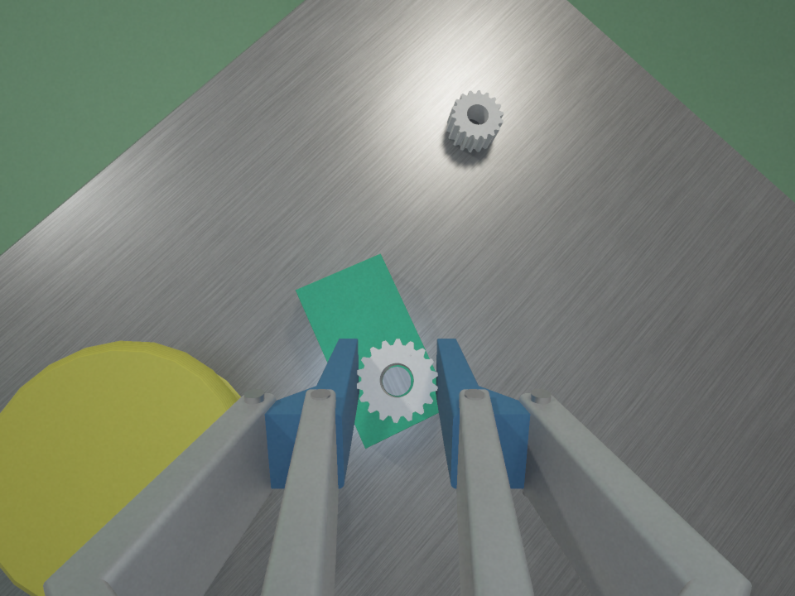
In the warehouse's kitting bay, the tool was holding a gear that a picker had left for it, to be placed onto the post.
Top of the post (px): (396,381)
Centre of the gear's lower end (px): (397,381)
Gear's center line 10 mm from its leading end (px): (397,380)
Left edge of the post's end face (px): (382,381)
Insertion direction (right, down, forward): [-0.09, 0.16, 0.98]
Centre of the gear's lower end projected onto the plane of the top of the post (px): (396,380)
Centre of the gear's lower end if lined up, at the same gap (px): (398,381)
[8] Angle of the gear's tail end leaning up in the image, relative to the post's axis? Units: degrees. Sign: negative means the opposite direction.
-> 1
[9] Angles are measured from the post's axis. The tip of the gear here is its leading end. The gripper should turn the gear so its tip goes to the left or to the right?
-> So the tip goes to the left.
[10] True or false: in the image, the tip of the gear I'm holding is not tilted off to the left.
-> True
